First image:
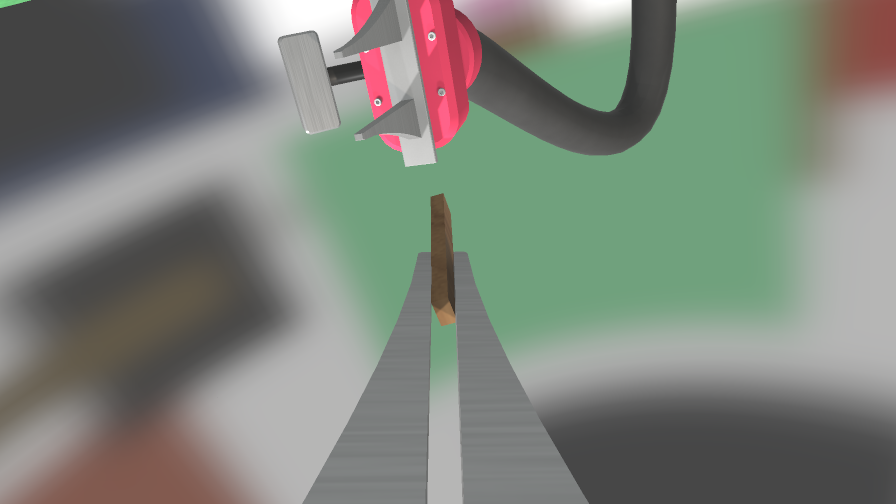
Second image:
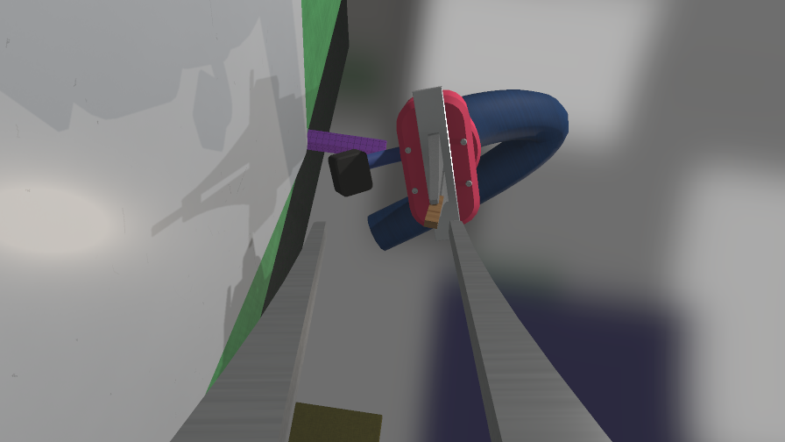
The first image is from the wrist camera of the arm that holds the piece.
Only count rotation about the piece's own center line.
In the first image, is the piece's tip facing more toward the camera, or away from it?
away
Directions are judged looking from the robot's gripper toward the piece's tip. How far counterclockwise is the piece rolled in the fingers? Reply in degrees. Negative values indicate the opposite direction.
+17
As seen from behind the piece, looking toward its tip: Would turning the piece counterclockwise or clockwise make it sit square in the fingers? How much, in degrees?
17° clockwise
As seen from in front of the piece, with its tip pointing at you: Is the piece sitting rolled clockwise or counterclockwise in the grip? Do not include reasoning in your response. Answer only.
clockwise
